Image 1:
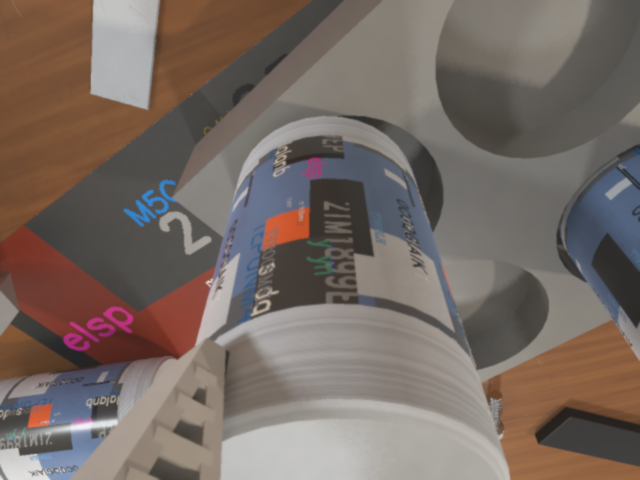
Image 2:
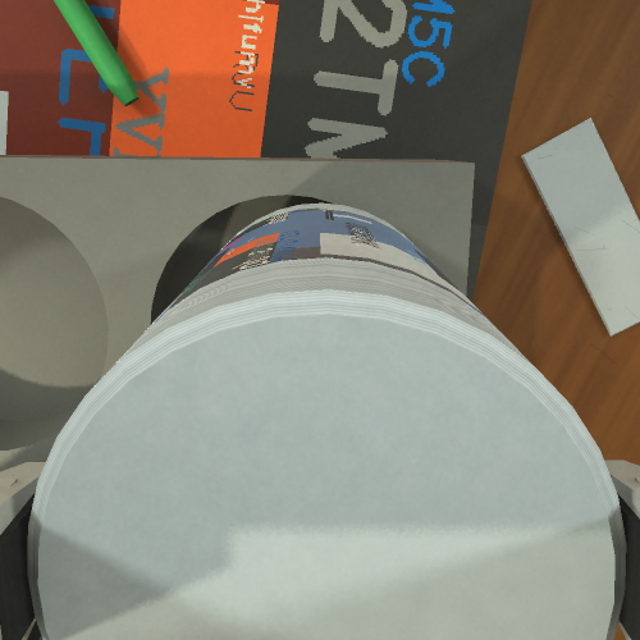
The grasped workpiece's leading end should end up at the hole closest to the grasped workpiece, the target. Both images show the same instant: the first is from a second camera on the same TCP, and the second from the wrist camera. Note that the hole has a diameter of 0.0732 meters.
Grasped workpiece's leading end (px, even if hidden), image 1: (326, 197)
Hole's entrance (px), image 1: (346, 207)
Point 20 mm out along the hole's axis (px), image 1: (349, 238)
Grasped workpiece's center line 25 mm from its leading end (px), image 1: (327, 237)
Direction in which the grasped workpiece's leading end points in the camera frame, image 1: [-0.01, -0.60, 0.80]
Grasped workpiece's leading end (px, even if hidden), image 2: (319, 325)
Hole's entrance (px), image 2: (285, 332)
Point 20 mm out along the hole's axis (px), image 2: (282, 354)
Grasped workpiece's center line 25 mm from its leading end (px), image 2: (319, 353)
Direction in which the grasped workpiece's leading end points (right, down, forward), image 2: [0.03, -0.21, 0.98]
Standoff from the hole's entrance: 1.1 mm
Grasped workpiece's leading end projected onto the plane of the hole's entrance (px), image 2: (319, 324)
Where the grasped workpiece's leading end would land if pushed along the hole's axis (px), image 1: (326, 196)
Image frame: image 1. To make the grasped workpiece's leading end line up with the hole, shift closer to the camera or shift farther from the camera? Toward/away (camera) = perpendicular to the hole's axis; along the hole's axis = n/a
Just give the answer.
Farther
